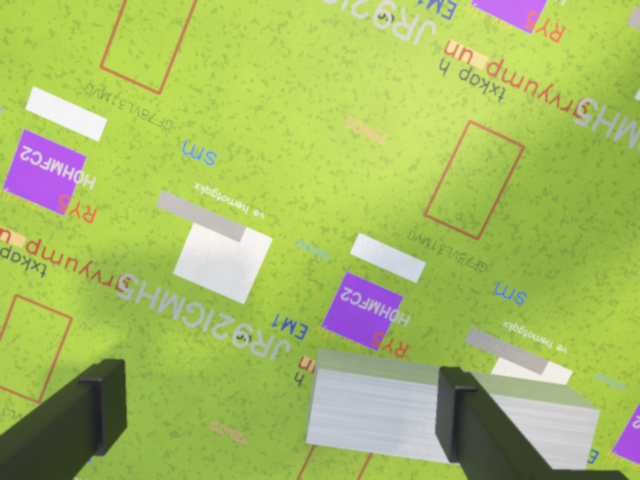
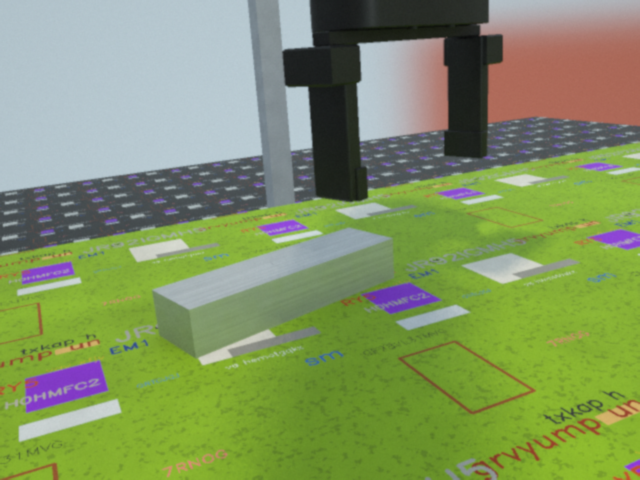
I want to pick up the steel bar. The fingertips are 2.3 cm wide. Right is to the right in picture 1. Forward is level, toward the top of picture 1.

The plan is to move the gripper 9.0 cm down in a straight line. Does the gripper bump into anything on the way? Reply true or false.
true
